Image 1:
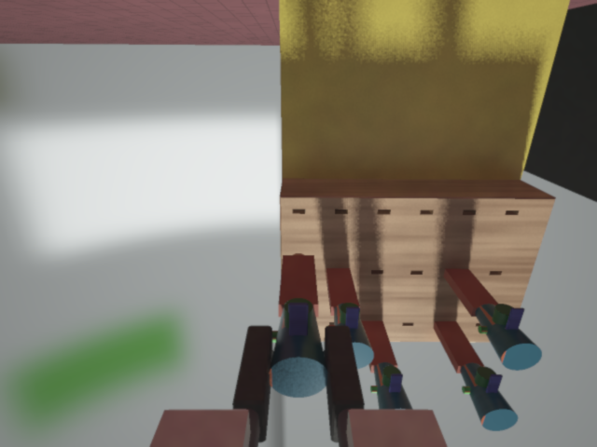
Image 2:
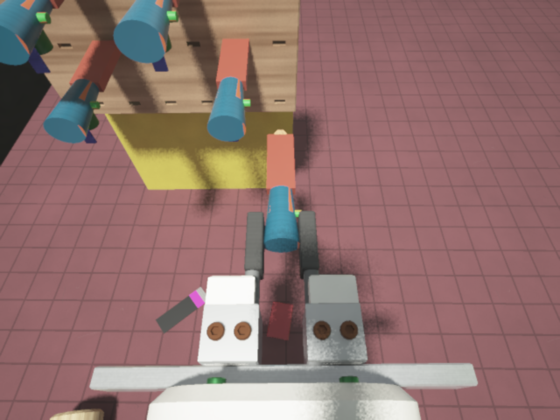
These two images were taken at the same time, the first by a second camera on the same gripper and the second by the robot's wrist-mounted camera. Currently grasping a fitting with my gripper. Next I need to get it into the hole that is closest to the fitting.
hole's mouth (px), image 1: (298, 211)
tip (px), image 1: (298, 254)
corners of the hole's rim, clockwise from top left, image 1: (292, 209), (305, 209), (305, 213), (292, 213)
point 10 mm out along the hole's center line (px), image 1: (298, 219)
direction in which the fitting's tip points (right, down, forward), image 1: [0.00, -0.39, 0.92]
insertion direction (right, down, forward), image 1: [0.00, -0.40, 0.92]
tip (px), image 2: (280, 130)
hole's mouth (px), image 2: (279, 101)
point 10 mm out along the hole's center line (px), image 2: (280, 113)
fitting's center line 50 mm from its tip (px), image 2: (281, 219)
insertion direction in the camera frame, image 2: [-0.01, -0.84, 0.55]
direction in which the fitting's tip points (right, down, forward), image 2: [-0.01, -0.84, 0.53]
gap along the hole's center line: 29.6 mm
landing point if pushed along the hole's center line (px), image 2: (279, 91)
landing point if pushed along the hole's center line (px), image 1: (298, 224)
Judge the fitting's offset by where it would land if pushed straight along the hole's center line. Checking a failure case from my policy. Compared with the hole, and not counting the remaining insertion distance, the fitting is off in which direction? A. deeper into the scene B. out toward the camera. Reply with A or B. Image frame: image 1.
A
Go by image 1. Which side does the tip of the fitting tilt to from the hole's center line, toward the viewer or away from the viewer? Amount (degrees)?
away, 1°
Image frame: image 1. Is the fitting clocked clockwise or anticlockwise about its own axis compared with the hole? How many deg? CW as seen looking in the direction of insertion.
0°
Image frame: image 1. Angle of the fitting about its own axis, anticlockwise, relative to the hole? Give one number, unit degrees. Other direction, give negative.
0
